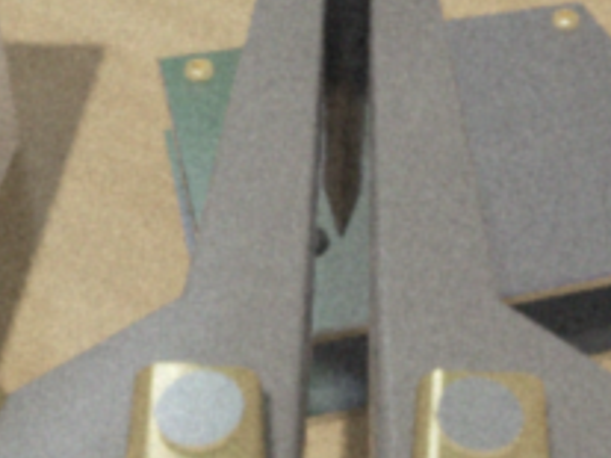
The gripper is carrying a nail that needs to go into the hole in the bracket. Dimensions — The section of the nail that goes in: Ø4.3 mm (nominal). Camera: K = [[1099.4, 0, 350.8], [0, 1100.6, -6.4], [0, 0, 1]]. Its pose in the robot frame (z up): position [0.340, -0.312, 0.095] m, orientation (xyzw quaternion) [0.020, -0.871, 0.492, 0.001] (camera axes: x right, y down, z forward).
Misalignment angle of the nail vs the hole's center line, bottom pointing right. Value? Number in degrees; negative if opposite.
0

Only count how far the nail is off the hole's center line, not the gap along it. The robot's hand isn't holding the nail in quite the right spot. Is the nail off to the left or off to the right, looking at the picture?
It's off to the right.

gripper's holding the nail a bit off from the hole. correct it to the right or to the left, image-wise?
to the left

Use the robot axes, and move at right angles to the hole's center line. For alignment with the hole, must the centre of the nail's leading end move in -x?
no

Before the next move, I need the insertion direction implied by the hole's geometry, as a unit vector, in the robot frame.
[0.00, 0.00, -1.00]

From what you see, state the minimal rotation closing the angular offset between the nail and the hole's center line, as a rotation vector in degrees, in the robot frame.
[-5, 0, 0]

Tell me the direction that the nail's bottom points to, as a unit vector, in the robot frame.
[0.00, 0.09, -1.00]

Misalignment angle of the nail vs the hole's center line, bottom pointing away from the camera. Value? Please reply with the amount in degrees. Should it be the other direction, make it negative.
-5

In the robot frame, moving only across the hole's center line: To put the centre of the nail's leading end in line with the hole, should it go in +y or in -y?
-y

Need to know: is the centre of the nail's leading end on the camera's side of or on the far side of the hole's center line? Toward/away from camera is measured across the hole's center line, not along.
camera's side

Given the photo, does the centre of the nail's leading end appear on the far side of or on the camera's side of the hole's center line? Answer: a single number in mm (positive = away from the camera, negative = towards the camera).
-10.7
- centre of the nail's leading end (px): [341, 235]
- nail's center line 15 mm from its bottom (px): [344, 114]
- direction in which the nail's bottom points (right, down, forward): [-0.03, 0.90, 0.43]
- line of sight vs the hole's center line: 46 degrees

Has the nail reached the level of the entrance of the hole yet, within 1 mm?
no
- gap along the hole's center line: 11.1 mm
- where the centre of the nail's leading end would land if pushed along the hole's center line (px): [339, 310]
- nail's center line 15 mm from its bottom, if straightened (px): [343, 122]
